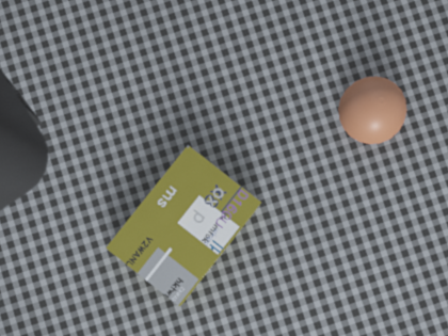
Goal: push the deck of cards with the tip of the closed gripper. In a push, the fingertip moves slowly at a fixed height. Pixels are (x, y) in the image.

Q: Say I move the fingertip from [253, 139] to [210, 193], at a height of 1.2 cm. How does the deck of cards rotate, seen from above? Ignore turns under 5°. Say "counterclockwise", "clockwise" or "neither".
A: neither
